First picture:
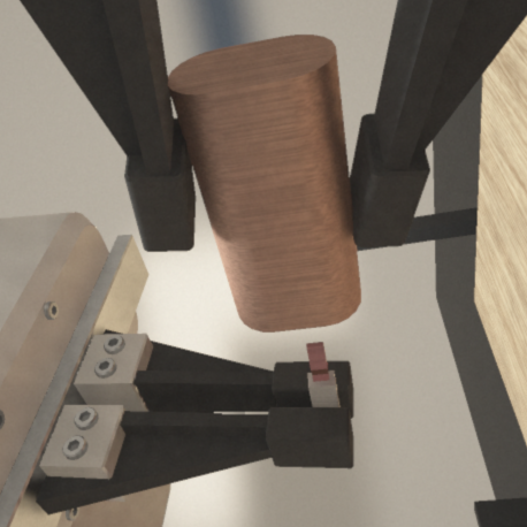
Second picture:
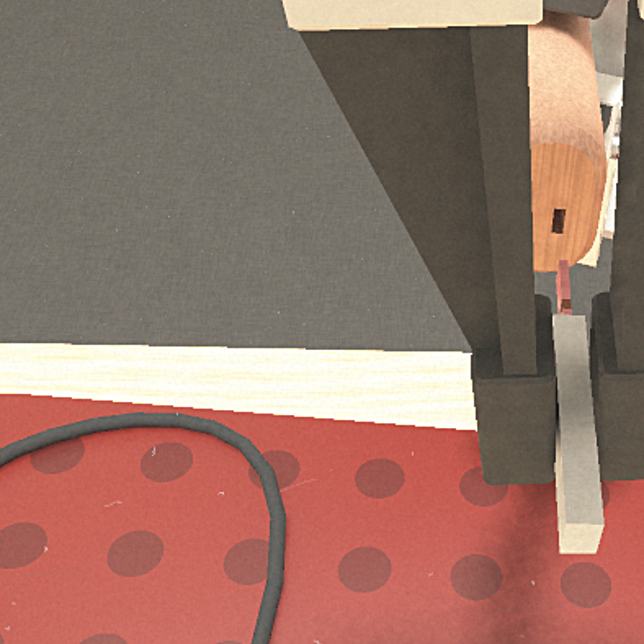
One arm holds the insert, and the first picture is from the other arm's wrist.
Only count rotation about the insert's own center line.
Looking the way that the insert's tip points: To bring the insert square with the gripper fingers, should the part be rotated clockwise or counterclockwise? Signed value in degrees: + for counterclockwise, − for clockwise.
6
